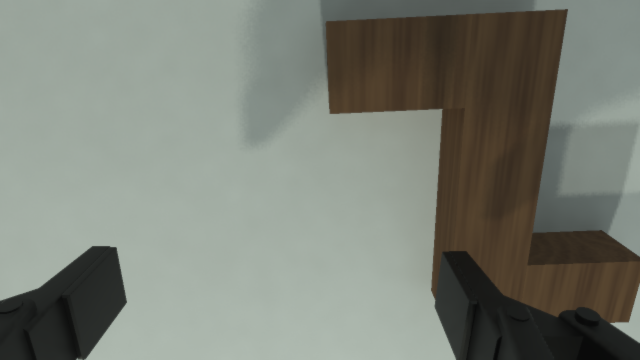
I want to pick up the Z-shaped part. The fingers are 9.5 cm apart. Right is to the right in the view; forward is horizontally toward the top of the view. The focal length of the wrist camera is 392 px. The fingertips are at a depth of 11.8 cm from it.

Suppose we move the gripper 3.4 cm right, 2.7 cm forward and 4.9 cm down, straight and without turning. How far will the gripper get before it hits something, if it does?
About 3.3 cm

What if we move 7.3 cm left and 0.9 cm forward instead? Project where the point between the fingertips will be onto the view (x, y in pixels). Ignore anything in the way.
(32, 249)

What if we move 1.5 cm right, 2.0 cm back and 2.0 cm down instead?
(327, 292)
